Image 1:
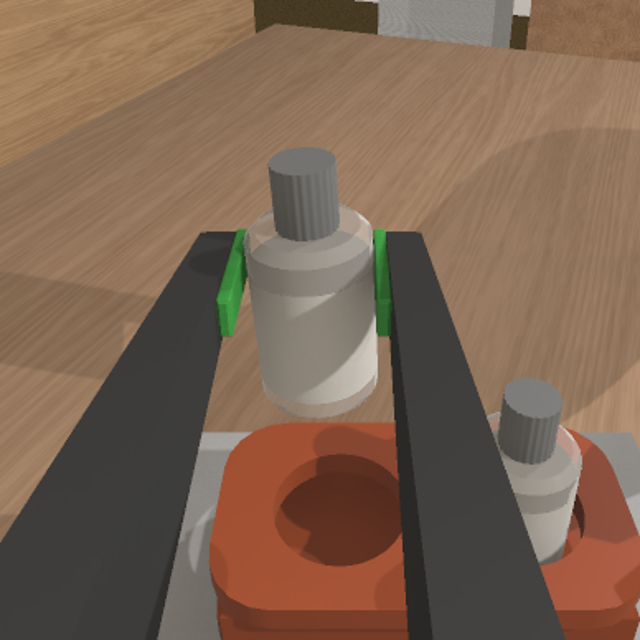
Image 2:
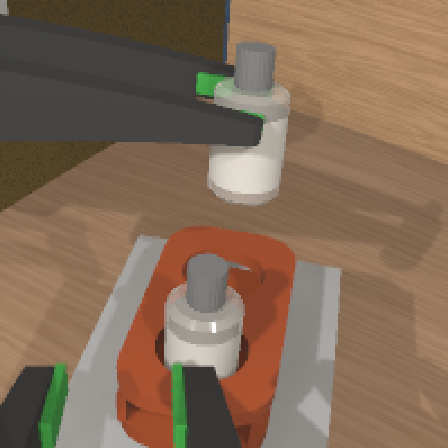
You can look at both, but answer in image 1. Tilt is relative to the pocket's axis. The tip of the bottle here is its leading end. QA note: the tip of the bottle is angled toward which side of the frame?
Right
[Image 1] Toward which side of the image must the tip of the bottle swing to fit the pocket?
Left
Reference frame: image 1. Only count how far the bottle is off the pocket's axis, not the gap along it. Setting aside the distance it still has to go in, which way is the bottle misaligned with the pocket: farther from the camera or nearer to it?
Farther
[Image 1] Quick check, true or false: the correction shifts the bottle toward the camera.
True
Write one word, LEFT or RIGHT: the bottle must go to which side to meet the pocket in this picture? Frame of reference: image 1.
RIGHT
